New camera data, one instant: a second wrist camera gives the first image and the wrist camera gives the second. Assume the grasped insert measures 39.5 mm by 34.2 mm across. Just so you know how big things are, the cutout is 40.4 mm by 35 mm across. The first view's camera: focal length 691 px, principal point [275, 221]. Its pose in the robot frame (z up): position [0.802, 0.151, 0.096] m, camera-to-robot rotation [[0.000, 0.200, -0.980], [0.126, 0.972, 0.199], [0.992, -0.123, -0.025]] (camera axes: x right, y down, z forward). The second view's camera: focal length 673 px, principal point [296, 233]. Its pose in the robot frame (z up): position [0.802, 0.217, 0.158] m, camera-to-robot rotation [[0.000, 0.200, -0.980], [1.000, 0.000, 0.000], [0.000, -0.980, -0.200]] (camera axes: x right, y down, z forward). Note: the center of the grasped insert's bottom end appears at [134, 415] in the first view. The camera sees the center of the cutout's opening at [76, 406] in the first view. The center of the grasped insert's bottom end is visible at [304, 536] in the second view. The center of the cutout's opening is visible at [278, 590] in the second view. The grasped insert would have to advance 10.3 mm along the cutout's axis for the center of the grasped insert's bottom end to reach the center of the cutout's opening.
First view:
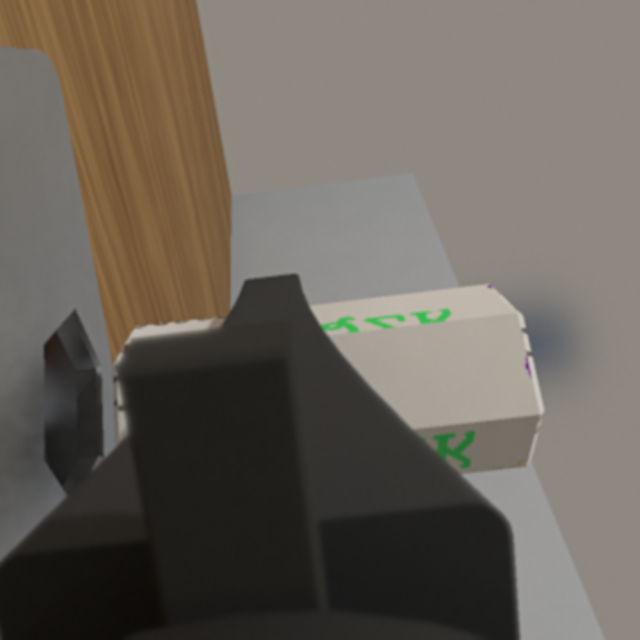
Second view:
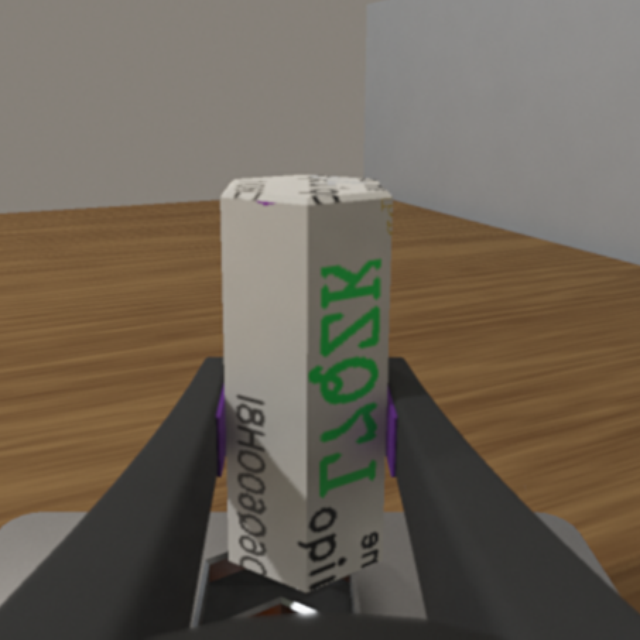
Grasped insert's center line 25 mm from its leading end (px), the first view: [245, 402]
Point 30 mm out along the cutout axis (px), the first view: [215, 389]
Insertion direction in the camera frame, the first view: [-0.99, 0.12, 0.03]
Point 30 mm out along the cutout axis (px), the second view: [277, 473]
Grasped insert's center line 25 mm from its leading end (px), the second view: [305, 440]
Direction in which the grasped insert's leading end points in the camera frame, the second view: [0.00, 0.98, 0.20]
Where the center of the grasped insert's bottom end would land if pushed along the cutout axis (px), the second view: [304, 574]
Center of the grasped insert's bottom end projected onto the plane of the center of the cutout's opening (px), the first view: [88, 420]

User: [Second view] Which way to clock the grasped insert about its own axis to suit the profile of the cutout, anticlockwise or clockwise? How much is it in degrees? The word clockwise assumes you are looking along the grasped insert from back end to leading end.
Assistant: 0 deg

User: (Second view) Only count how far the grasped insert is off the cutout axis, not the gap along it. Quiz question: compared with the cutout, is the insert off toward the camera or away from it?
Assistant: Away from it

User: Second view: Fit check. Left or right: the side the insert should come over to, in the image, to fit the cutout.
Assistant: Left

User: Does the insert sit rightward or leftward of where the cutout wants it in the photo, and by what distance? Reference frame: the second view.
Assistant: Rightward, 6.3 mm
